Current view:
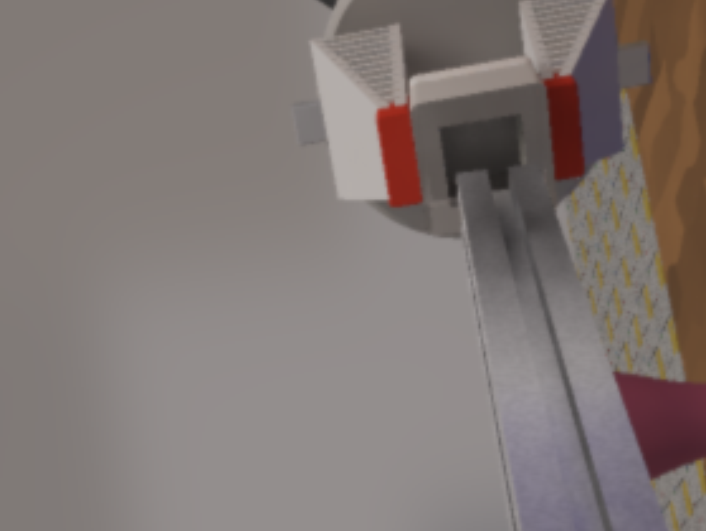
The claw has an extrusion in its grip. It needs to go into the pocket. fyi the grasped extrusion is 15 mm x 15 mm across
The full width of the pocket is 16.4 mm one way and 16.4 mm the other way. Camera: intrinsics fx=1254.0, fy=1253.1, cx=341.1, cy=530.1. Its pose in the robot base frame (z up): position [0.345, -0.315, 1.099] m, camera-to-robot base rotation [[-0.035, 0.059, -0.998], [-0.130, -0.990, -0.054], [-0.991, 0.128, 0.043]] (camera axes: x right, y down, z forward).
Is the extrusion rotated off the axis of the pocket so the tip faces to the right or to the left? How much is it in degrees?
left, 1°
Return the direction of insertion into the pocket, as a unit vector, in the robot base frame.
[-0.89, 0.45, -0.07]
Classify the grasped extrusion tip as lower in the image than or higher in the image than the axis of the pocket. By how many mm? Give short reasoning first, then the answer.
Tip at [499, 207], pocket at [484, 161]
Gap along the axis ≈ 23.9 mm
Pushed straight in, it lands at [491, 174]
Its miss has a component of 13.1 px toward the bottom of the picture
Scale that way ≈ 4.98 px/mm
Offset = 13.1 / 4.98 = 2.6 mm
So: lower, 2.6 mm
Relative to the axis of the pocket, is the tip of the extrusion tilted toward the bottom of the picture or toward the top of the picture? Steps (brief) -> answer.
Tip at [499, 207]
50 mm back along its center line: [528, 321]
If it were straight, that would be at [522, 299]
The difference has a component of 22.9 px toward the bottom of the picture
At about 6.23 px/mm, that's 22.9 / 6.23 = 3.7 mm
Its tail end leans asin(3.7 / 50) = 4° that way, so its tip points toward the top of the picture
So: up
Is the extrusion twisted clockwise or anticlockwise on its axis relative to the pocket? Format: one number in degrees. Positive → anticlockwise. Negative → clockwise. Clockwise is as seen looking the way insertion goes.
-3
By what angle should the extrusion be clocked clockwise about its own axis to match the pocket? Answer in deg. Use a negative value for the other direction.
-3
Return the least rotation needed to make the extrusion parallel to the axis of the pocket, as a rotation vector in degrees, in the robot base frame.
[-1, -1, 4]
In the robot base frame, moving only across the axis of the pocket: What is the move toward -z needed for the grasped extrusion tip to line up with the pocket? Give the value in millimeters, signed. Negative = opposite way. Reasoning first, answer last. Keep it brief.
Move to the right ≈ -1.5 mm, along [0.00, -0.15, -0.99]
Move toward the bottom of the picture ≈ -2.6 mm, along [-0.45, -0.88, 0.13]
z: -1.5 × -0.99 + -2.6 × 0.13 = 1.1 mm
So: -1.1
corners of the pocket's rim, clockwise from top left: [439, 127], [521, 113], [529, 194], [450, 207]
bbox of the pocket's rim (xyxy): [439, 113, 529, 207]
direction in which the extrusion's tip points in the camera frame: [0.02, -0.56, 0.83]
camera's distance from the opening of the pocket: 26.6 cm
